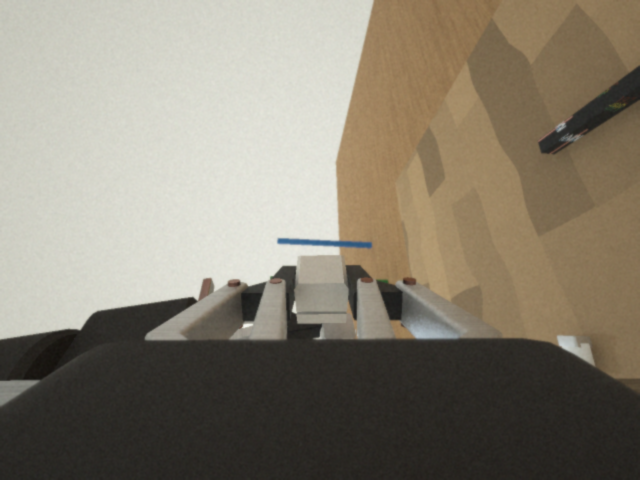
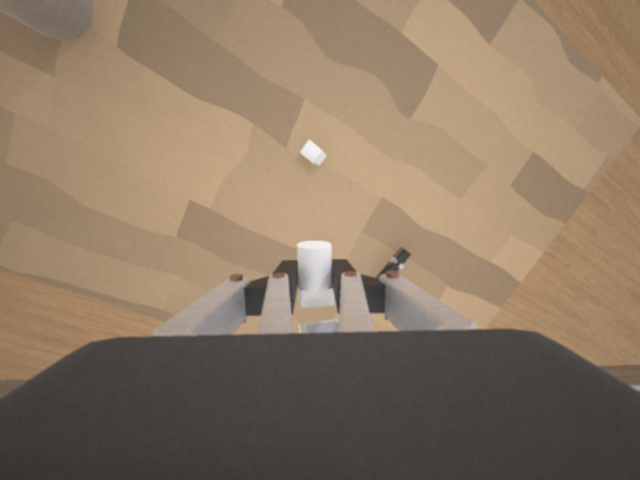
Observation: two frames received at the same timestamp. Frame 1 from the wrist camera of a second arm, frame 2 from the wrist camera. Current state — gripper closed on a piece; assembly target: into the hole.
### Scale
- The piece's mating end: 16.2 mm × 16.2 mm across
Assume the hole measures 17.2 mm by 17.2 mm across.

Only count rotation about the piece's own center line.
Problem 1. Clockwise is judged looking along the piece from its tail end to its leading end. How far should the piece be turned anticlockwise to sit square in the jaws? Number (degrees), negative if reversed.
-8

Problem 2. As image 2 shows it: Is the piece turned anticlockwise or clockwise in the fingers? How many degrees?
8 deg anticlockwise

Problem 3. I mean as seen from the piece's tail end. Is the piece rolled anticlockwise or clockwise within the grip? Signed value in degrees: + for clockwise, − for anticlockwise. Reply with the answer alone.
-8
